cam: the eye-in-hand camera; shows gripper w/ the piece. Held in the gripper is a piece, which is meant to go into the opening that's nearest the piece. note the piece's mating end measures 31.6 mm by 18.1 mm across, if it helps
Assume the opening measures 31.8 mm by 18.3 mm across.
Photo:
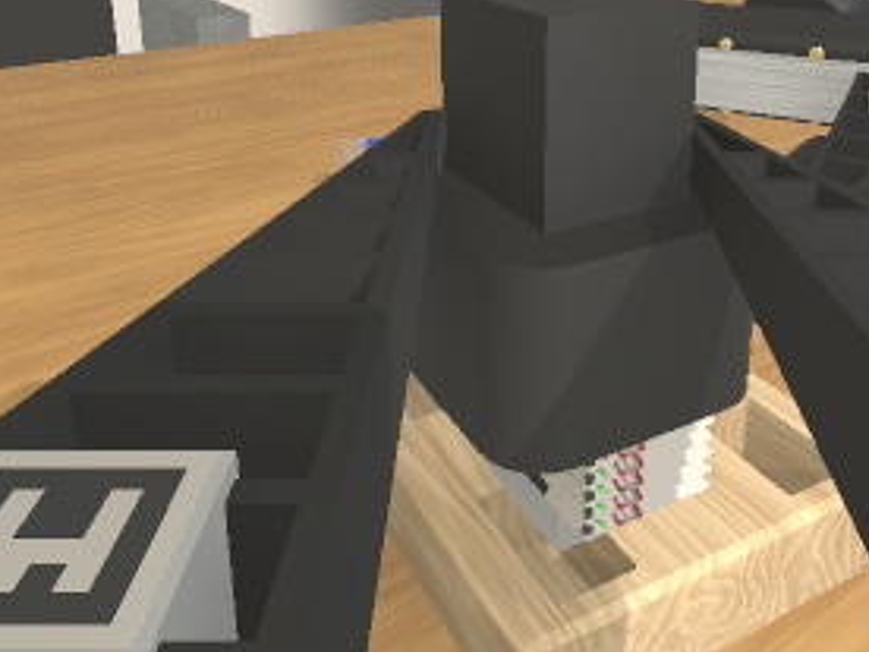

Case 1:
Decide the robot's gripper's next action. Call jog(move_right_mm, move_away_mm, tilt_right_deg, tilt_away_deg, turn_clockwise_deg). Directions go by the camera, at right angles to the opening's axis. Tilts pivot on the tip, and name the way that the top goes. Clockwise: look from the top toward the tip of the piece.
jog(0.0, 0.0, 0, 0, 0)
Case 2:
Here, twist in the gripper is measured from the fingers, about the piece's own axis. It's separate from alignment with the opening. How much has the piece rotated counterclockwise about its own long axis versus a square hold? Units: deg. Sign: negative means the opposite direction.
29.3
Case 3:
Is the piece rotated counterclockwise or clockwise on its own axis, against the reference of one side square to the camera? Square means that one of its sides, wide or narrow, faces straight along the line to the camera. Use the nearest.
counterclockwise
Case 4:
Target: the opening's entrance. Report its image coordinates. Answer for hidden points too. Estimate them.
(553, 531)
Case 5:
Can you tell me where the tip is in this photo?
(553, 498)
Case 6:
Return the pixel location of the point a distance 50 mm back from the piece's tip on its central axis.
(558, 266)
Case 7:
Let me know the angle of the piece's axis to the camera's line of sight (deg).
50.8 degrees
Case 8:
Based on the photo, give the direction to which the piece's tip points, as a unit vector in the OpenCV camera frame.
[0.00, 0.96, 0.27]
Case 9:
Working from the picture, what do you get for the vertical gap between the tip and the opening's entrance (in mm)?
7.9 mm
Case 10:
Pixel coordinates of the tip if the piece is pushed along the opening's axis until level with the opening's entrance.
(553, 531)
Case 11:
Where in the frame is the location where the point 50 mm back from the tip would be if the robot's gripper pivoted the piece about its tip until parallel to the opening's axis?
(558, 266)
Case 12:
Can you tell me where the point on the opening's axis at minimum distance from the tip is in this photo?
(554, 498)
